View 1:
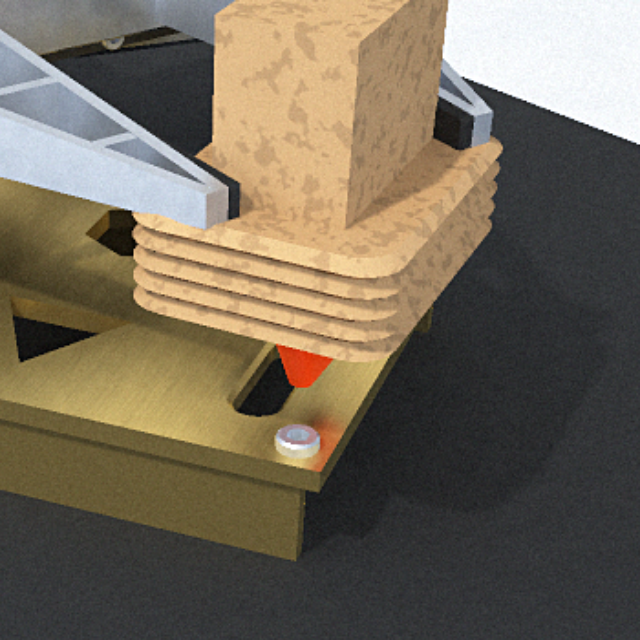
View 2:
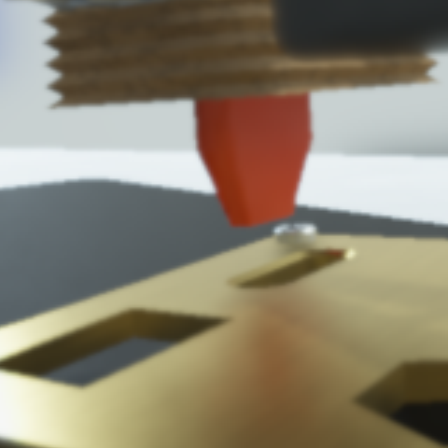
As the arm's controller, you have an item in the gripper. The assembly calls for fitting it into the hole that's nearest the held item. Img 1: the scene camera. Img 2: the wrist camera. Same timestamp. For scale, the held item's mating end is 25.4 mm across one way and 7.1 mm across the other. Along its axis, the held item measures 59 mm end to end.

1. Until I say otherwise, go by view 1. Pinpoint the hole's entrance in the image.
(275, 373)
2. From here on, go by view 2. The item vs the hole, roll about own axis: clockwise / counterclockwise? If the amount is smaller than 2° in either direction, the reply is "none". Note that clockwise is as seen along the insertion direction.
clockwise
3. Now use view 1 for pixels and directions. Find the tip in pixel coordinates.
(312, 367)
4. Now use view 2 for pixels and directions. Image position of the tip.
(262, 220)
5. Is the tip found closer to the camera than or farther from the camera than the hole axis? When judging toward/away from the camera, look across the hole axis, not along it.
farther
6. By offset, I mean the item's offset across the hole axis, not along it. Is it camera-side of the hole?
No.
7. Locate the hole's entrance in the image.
(294, 266)
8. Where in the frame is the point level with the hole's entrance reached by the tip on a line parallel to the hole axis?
(265, 256)
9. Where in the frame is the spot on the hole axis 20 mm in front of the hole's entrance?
(284, 126)
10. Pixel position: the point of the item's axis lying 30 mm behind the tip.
(249, 23)
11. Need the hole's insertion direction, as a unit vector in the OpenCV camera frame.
[0.07, 1.00, -0.01]
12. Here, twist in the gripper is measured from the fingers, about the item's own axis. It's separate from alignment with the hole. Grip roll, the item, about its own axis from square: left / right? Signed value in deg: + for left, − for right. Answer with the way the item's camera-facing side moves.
-28
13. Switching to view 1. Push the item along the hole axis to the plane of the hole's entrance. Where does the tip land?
(310, 398)
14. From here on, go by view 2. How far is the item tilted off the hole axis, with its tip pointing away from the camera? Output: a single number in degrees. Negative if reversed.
0
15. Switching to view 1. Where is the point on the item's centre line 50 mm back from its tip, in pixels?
(335, 51)
